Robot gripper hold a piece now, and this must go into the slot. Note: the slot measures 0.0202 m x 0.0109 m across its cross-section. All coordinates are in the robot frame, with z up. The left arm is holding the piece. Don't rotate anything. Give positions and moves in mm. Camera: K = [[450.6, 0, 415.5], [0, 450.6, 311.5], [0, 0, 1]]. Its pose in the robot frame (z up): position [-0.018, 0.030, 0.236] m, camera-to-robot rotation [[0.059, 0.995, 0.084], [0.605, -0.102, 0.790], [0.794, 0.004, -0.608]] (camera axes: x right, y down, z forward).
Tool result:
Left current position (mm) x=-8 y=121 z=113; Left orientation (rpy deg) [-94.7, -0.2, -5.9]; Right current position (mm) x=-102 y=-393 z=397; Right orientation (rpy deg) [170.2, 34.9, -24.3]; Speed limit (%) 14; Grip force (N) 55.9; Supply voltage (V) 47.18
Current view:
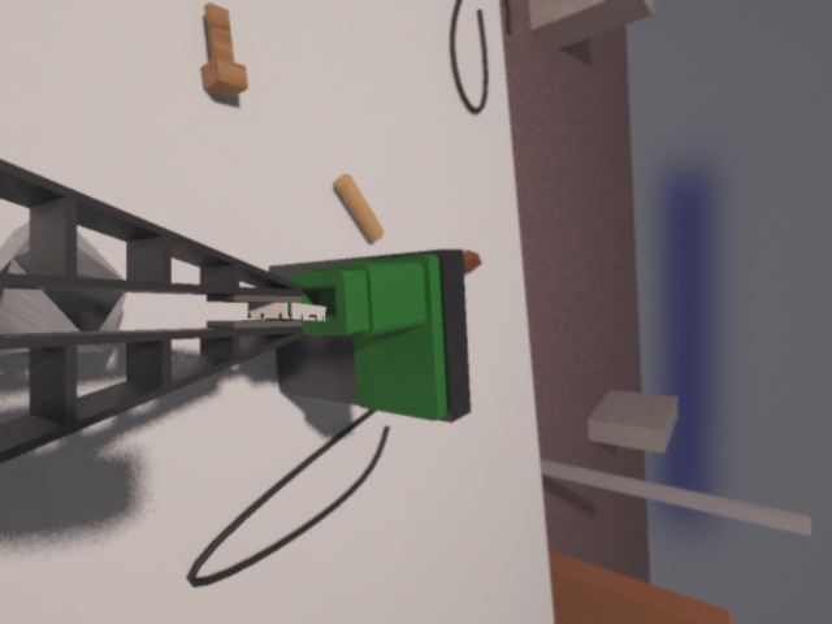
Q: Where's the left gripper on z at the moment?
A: 113
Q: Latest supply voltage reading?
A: 47.18 V
